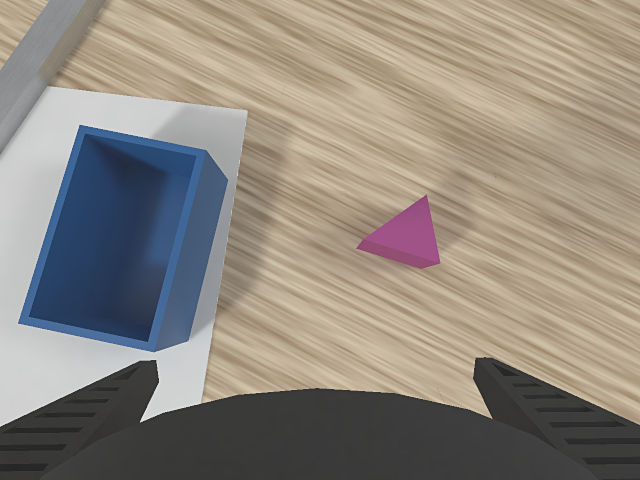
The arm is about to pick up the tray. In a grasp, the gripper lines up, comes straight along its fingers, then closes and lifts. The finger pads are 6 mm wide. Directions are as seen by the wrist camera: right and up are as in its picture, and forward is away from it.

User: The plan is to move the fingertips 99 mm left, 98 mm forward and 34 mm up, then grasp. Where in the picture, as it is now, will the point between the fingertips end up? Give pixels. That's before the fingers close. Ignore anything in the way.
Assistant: [120, 238]

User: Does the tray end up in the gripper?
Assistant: Yes.
